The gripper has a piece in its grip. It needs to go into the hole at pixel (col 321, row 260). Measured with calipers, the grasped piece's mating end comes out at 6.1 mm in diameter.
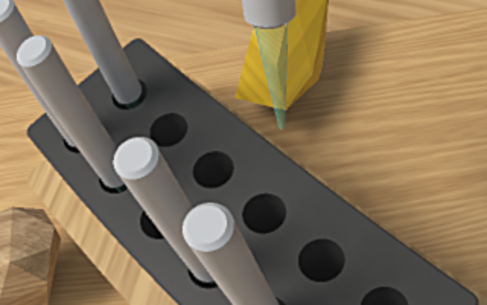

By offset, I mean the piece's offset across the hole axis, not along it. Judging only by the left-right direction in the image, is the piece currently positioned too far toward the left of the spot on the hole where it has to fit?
Yes
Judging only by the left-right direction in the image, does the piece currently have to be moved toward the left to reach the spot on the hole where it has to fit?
No
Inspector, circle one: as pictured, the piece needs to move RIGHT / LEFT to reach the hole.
Right
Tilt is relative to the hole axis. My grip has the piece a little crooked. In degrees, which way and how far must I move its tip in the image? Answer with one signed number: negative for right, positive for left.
-6°
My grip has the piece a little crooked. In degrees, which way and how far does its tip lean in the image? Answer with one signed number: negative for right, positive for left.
6°
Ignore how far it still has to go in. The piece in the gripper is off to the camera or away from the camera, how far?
Away from the camera, 8 mm.
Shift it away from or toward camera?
Toward
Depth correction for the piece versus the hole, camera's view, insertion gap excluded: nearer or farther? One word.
nearer
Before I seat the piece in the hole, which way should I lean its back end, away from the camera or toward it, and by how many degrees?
Toward the camera, by 17 degrees.
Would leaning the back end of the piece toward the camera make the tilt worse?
No
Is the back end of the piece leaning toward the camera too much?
No
